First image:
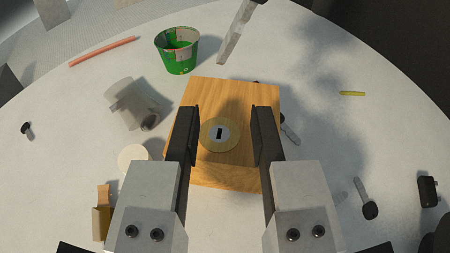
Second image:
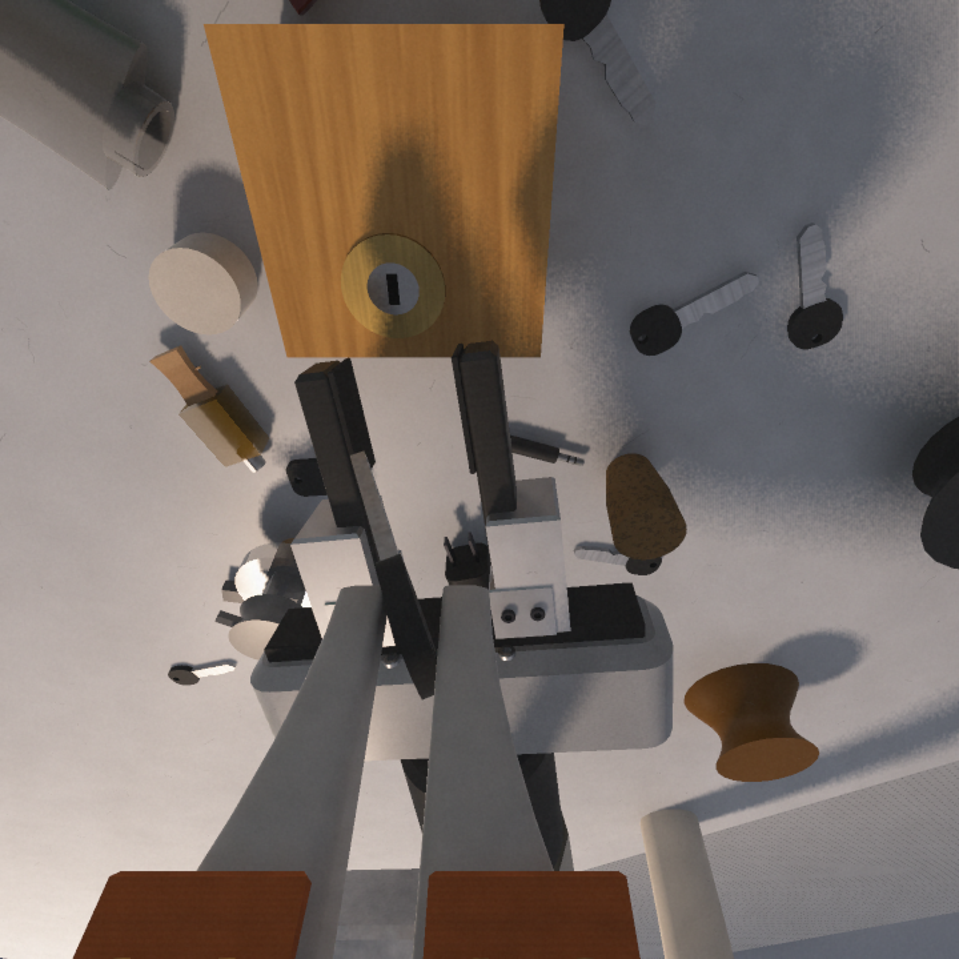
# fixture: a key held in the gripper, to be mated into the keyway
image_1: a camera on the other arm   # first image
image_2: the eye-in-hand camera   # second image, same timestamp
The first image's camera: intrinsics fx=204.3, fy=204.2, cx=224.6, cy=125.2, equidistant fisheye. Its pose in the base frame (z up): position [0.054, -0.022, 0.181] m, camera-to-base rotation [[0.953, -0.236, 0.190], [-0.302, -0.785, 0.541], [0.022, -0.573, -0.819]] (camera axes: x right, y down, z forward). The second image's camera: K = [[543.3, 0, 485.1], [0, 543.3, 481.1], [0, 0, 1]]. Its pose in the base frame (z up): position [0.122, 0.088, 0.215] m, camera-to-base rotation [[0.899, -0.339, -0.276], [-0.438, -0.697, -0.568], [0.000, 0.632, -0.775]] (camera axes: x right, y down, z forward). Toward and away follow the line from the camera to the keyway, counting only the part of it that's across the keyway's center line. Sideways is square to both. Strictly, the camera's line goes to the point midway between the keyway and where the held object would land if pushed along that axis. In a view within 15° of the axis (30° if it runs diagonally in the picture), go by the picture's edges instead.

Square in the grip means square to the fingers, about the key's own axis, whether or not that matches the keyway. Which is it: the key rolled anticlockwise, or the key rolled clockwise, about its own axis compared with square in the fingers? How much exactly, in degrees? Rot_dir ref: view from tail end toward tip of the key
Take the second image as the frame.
8 deg anticlockwise

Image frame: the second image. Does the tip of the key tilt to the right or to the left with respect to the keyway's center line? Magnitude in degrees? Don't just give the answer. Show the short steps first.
Tip at (360, 460)
30 mm back along its center line: (395, 574)
If it were straight, that would be at (325, 580)
The difference has a component of 65.1 px to the right
At about 6.62 px/mm, that's 65.1 / 6.62 = 9.8 mm
Its tail end leans asin(9.8 / 30) = 19° that way, so its tip points to the left
=> 19 deg left

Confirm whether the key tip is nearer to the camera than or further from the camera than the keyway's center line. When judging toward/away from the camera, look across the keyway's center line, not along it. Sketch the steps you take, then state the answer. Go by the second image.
The second image: tip at (360, 460), keyway at (393, 289)
The first image: tip at (219, 62), keyway at (219, 133)
Let g be the gap along the axis, d the offset away from the second image's camera, and s the offset to the right in the second image
s ≈ 5.0 mm
In the second image it looks 31.8 mm out along the axis: 0.37 g + 0.93 d - 0.04 s = 31.8
In the first image it looks 28.2 mm out along the axis: 0.54 g - 0.71 d - 0.45 s = 28.2
Solving: g = 66.7 mm, d = 7.9 mm
=> further

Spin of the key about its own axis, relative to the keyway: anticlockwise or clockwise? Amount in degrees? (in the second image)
8 deg anticlockwise

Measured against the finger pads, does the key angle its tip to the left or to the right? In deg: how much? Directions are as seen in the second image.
20 deg left
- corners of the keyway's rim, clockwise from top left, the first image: (218, 127), (222, 128), (220, 139), (215, 138)
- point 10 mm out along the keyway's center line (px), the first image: (219, 125)
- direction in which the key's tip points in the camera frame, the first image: [-0.36, 0.47, 0.81]
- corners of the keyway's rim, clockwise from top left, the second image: (385, 273), (397, 273), (400, 305), (389, 305)
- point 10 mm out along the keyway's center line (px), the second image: (388, 303)
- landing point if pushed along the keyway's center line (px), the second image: (401, 321)
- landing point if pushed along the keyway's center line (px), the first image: (219, 145)

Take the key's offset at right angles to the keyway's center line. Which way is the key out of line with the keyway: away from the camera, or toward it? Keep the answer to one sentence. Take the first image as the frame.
It is out of line toward the camera.

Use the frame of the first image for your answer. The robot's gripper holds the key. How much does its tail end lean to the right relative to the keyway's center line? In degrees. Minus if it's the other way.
20
